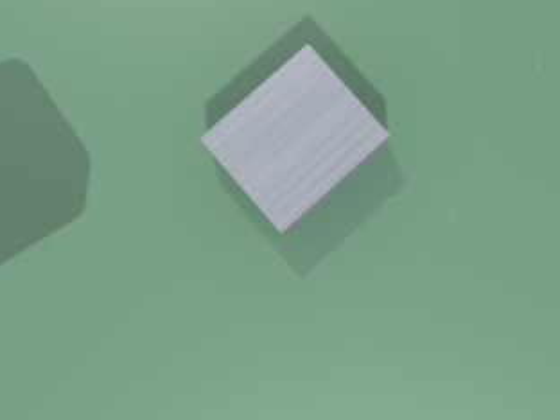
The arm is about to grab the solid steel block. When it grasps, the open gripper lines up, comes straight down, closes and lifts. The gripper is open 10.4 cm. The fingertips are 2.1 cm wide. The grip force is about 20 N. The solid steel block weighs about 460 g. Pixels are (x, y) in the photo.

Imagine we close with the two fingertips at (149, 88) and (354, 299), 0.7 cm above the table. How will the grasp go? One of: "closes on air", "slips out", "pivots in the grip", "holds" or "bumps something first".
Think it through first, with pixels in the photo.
Way in: clear.
The fingers overlap it by 2.1 cm from their tips.
Width at the pads: 4.2 cm
Once gripped, the pads press on it head-on.
Weight: about 460 g
Center of mass: (296, 140), 2.2 cm horizontally from the middle of where it's gripped
The pads can hold that.
Answer: holds
